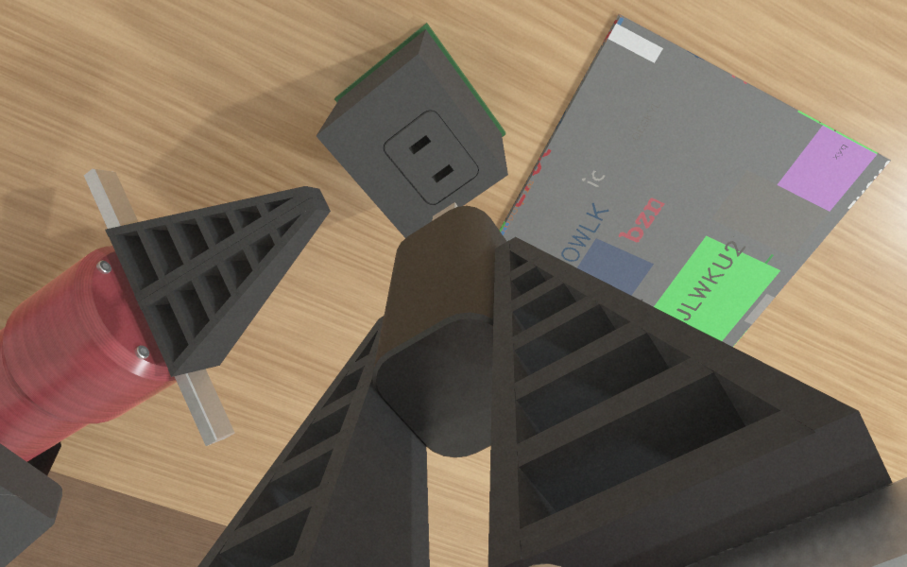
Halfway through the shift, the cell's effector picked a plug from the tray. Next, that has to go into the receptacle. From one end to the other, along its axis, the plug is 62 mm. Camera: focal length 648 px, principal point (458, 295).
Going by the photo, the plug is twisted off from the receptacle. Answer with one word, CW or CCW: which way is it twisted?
CW
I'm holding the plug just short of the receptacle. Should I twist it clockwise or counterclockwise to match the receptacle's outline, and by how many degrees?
Counterclockwise, 3 degrees.
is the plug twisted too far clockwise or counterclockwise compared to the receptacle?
clockwise
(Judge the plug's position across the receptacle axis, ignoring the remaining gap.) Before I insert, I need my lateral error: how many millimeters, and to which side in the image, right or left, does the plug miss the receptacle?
9.6 mm, right
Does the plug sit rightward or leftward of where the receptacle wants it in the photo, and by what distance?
Rightward, 9.6 mm
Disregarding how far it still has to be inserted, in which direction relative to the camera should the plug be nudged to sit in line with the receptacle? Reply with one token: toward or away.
away
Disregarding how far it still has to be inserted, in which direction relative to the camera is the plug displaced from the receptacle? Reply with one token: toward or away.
toward
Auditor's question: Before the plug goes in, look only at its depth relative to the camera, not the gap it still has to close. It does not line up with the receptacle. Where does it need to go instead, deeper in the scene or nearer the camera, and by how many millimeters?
Deeper in the scene, 8.4 mm
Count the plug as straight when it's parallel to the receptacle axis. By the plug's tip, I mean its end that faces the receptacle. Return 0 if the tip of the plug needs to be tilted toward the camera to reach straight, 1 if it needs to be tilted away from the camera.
0
